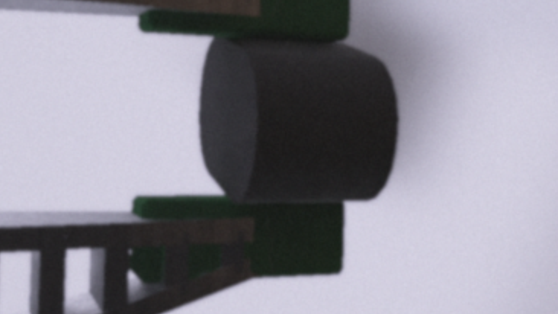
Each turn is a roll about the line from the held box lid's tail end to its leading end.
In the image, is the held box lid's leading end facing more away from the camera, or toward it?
Away
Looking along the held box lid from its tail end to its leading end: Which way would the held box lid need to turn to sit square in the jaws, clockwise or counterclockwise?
Counterclockwise
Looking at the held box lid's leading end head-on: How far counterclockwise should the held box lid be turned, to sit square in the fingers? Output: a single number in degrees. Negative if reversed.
-13
